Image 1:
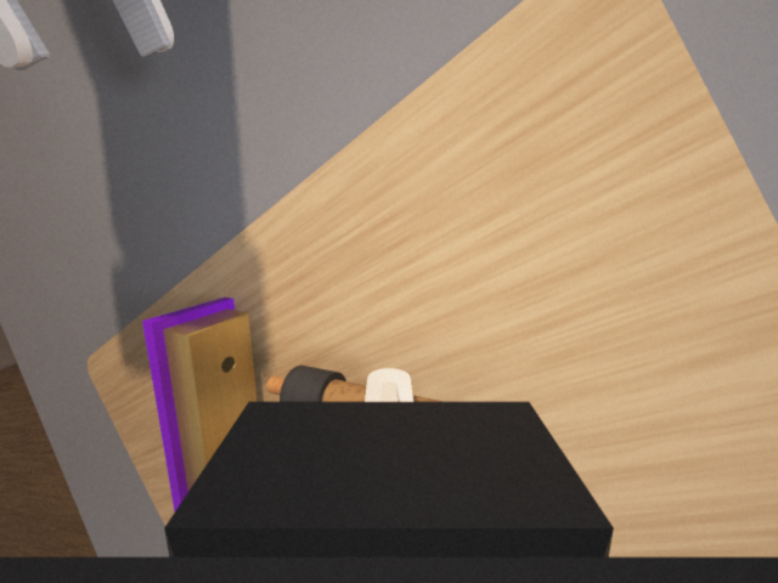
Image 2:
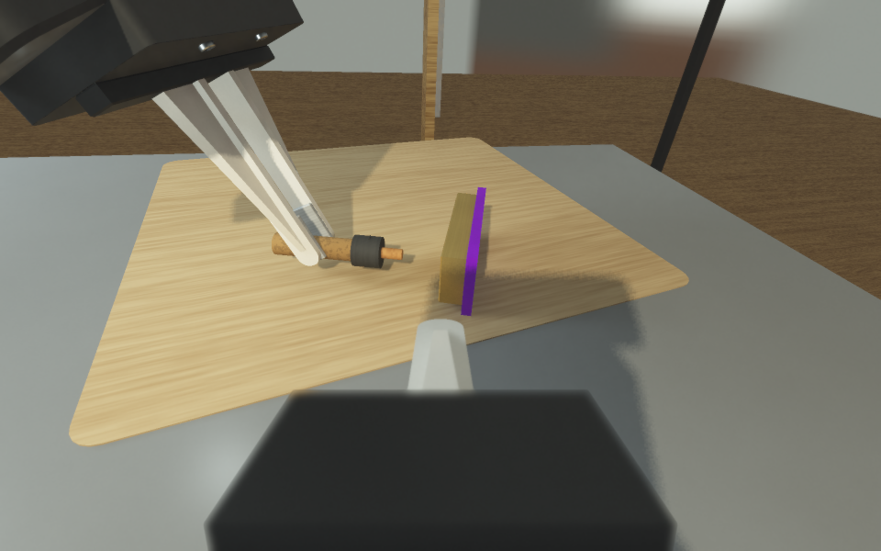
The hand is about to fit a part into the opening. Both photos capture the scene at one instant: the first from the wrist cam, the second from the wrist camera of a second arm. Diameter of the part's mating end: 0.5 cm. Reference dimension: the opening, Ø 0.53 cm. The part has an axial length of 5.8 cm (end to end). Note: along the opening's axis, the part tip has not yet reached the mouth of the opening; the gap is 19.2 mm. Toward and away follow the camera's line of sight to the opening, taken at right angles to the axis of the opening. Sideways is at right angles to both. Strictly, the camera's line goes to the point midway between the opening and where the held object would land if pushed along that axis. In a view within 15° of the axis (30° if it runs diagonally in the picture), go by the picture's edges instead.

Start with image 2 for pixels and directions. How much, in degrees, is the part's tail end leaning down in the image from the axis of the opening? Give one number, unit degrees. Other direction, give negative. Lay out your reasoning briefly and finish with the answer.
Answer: Tip at (402, 254)
50 mm back along its center line: (294, 244)
If it were straight, that would be at (296, 242)
The difference has a component of 2.9 px down in the image
At about 2.18 px/mm, that's 2.9 / 2.18 = 1.3 mm
Its tail end leans asin(1.3 / 50) = 1° that way, so its tip points up in the image
Final answer: 1
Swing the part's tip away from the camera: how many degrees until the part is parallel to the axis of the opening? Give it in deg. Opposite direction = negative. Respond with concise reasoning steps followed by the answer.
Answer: Tip at (402, 254)
50 mm back along its center line: (294, 244)
If it were straight, that would be at (296, 242)
The difference has a component of 1.8 px toward the camera
At about 0.98 px/mm, that's 1.8 / 0.98 = 1.8 mm
Its tail end leans asin(1.8 / 50) = 2° that way, so its tip points away from the camera
Final answer: -2
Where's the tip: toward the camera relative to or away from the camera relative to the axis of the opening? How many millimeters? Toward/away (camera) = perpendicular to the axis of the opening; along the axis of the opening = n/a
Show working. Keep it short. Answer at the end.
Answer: Image 2: tip at (402, 254), opening at (443, 263)
Image 1: tip at (272, 384), opening at (228, 364)
Let g be the gap along the axis, d the offset away from image 2's camera, and s the offset downward in image 2
s ≈ -1.9 mm
In image 2 it looks 19.0 mm out along the axis: 1.0 g - 0.08 d = 19.0
In image 1 it looks 13.6 mm out along the axis: 0.7 g + 0.66 d + 0.27 s = 13.6
Solving: g = 19.1 mm, d = 1.1 mm
Final answer: 1.1 mm away
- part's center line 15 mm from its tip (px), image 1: (312, 393)
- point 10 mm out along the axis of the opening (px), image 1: (251, 371)
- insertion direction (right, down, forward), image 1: [-0.89, -0.11, 0.44]
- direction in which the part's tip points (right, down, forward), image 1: [-0.89, -0.07, 0.45]
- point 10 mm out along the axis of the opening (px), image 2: (421, 260)
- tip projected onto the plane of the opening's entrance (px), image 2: (444, 259)
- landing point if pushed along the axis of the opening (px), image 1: (226, 371)
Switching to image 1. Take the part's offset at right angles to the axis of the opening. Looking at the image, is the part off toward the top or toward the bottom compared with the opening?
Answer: It's off toward the bottom of the image.
